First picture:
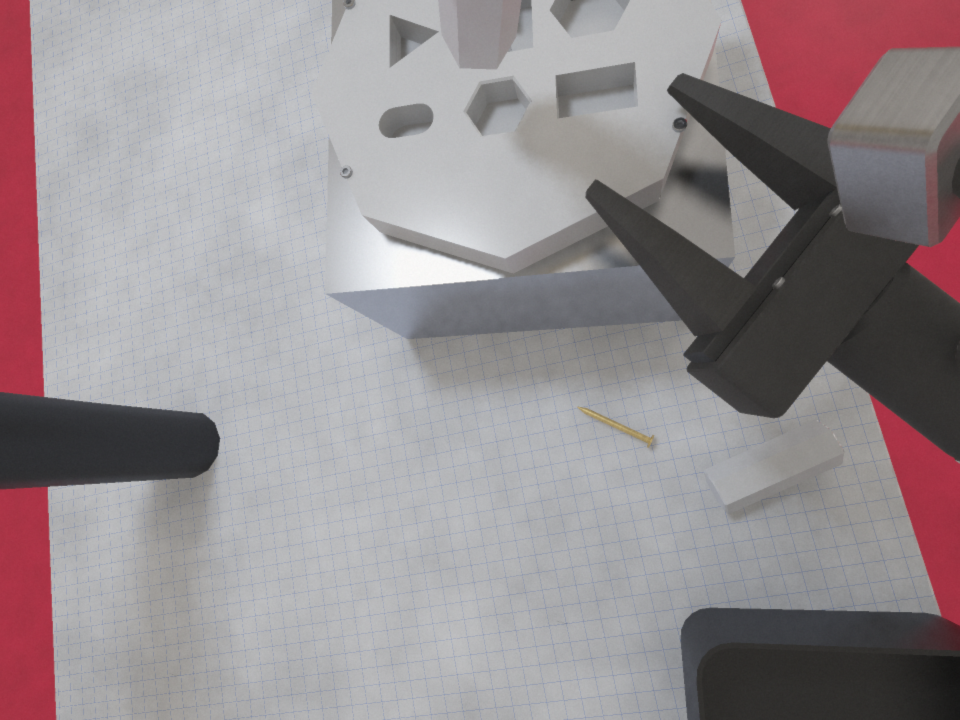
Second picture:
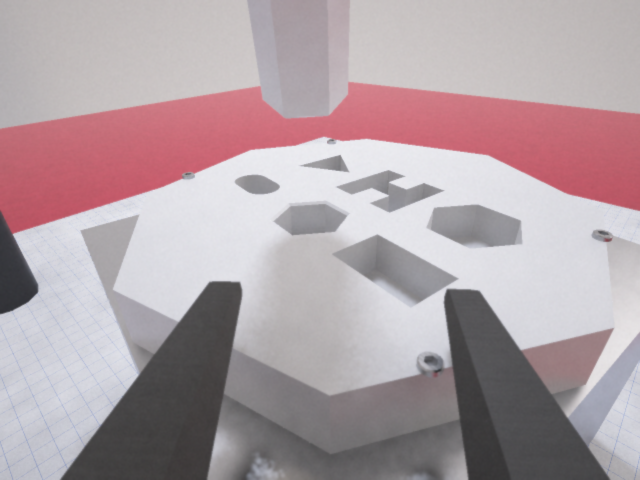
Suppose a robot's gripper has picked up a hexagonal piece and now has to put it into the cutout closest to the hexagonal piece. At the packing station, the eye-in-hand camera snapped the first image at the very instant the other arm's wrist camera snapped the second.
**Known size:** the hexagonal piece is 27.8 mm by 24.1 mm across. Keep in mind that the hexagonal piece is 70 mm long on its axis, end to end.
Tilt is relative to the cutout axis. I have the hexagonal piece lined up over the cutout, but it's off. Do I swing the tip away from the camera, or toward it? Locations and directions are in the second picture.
Toward the camera.

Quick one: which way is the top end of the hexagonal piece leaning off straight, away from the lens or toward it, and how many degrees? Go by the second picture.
Toward the lens, 17°

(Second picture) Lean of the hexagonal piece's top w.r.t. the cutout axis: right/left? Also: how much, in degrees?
Left, 1 degree

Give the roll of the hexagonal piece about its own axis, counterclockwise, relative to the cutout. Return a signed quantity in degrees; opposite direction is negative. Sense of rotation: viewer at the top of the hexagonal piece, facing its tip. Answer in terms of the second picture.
-4

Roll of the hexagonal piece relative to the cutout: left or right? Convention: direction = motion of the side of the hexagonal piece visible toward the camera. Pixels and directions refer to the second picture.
Left

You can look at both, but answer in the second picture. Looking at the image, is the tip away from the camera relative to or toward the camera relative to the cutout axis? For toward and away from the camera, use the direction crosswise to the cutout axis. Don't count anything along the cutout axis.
Toward
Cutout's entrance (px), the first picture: (497, 106)
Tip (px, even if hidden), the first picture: (478, 37)
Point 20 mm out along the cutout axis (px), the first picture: (487, 77)
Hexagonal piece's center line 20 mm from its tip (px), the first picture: (479, 3)
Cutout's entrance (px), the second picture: (310, 216)
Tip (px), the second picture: (305, 99)
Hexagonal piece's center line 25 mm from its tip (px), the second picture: (299, 14)
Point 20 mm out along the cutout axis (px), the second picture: (308, 167)
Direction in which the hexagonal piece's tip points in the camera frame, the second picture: [0.03, 0.66, 0.75]
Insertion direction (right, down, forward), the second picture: [0.02, 0.86, 0.51]
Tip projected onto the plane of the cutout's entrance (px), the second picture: (310, 218)
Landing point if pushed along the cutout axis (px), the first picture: (500, 107)
